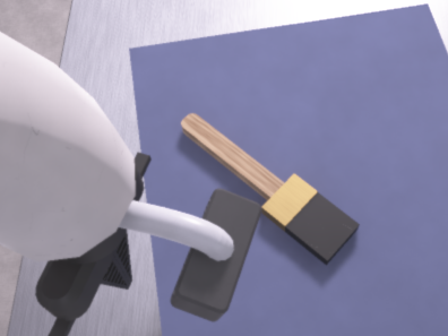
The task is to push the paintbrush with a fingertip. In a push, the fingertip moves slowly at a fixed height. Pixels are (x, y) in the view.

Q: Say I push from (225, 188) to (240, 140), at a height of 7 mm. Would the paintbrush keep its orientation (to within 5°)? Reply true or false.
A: false
